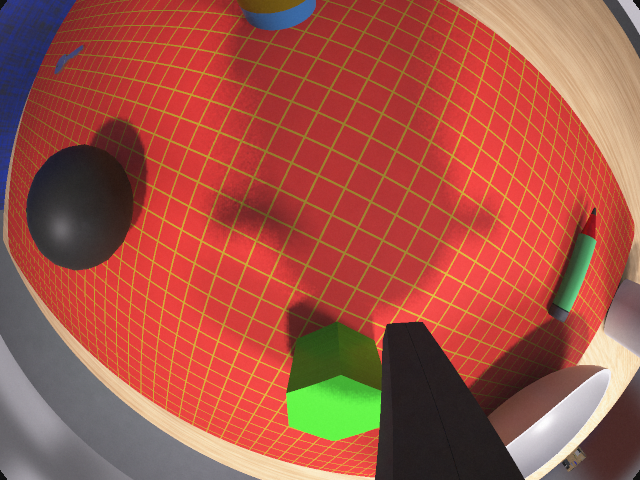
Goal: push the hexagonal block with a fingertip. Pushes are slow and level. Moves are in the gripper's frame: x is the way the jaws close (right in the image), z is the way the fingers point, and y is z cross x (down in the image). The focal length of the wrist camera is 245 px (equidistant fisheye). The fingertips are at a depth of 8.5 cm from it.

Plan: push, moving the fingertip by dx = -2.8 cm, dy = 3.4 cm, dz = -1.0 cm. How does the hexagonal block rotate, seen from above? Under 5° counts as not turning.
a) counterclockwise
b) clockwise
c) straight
a
